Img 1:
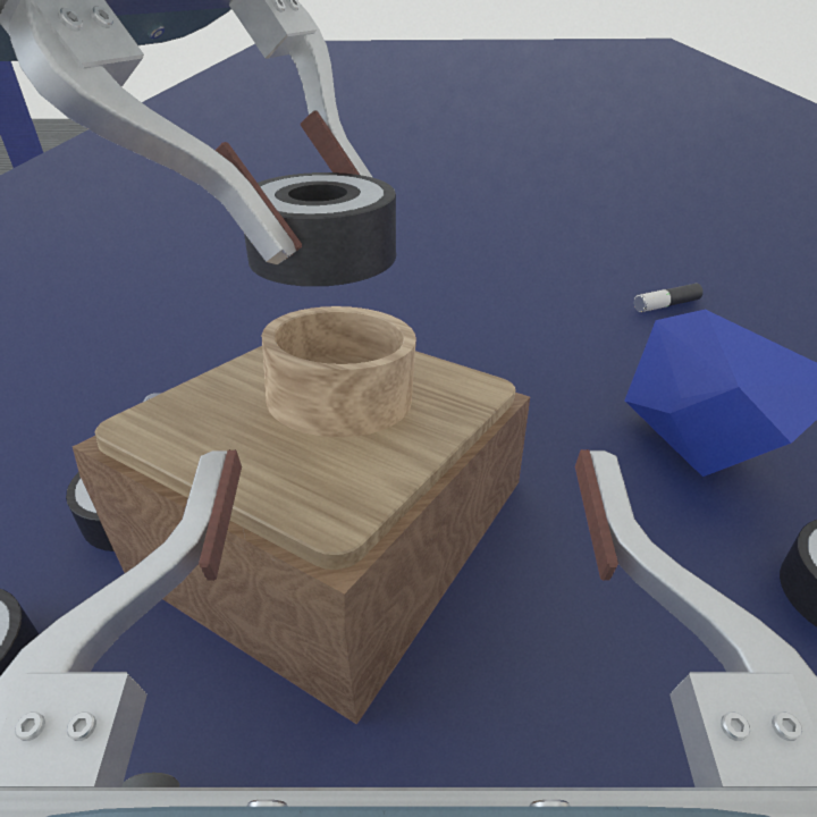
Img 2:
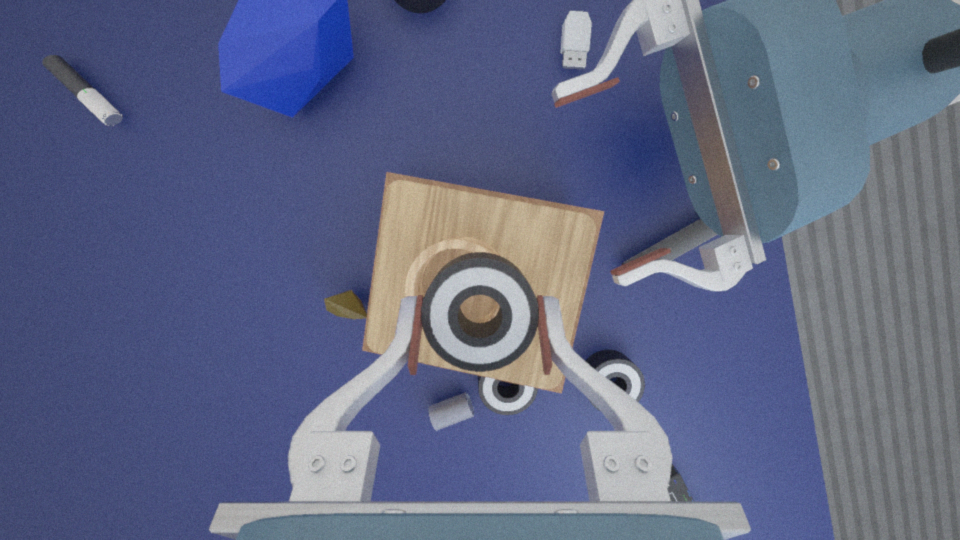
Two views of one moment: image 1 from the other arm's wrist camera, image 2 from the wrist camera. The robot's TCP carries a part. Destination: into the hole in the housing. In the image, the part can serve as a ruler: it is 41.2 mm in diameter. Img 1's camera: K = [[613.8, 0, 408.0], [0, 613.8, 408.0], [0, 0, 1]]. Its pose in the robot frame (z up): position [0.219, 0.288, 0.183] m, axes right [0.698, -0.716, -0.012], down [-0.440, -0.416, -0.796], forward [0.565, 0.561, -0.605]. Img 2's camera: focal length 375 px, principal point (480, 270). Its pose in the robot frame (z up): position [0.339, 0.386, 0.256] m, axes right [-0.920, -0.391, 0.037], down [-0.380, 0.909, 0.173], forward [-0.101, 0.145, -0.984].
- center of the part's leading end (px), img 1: (323, 256)
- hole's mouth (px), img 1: (339, 334)
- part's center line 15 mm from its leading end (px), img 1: (318, 202)
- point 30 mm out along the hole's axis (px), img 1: (340, 243)
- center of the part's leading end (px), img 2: (479, 303)
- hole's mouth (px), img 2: (456, 291)
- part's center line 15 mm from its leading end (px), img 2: (479, 314)
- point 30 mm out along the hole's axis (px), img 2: (444, 307)
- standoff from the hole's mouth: 30.0 mm
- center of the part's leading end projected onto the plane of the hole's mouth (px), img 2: (486, 288)
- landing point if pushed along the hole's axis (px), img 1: (324, 352)
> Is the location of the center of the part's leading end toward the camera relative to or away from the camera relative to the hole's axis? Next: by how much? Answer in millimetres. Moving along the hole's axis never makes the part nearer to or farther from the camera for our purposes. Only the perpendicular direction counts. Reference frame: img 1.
toward, 13.6 mm
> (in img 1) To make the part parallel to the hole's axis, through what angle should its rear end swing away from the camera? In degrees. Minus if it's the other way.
4
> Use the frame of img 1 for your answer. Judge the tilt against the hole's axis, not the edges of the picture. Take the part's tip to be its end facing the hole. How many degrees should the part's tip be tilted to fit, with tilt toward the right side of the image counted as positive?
-4°
